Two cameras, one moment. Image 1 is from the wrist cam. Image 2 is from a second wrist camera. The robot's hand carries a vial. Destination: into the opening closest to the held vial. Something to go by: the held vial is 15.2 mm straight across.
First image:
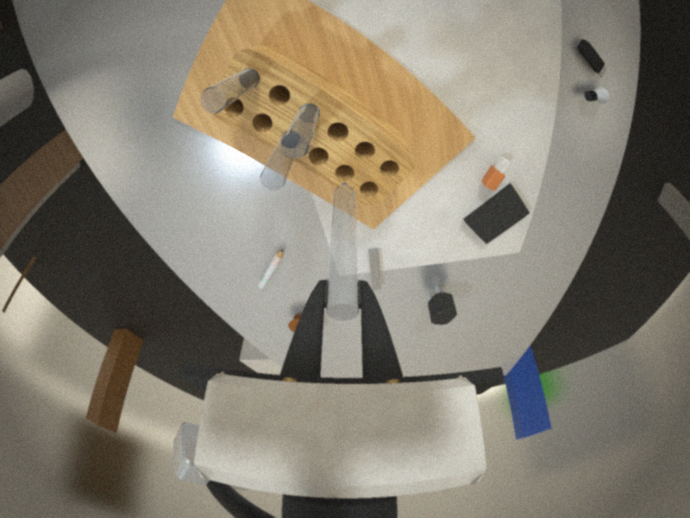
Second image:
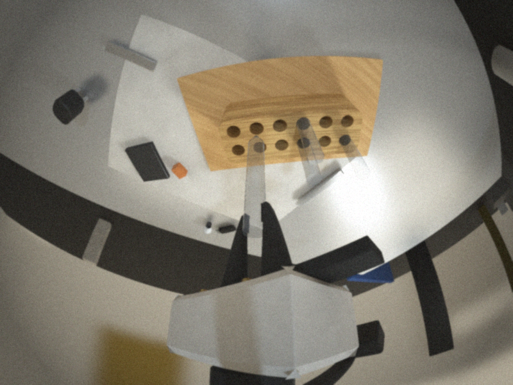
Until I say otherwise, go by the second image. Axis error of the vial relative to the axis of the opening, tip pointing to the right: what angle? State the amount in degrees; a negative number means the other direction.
0

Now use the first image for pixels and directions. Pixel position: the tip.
(344, 184)

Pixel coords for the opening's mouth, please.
(344, 173)

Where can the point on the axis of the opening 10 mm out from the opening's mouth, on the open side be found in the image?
(344, 179)

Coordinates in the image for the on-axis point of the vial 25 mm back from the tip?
(344, 203)

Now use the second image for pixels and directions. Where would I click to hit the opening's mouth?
(256, 128)

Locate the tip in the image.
(256, 136)

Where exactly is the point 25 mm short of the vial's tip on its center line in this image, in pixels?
(256, 151)

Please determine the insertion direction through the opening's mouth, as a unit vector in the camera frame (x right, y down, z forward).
[0.01, -0.74, 0.68]

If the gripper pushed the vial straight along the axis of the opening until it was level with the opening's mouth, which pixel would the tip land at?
(256, 128)

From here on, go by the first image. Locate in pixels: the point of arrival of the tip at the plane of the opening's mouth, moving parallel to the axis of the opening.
(345, 173)
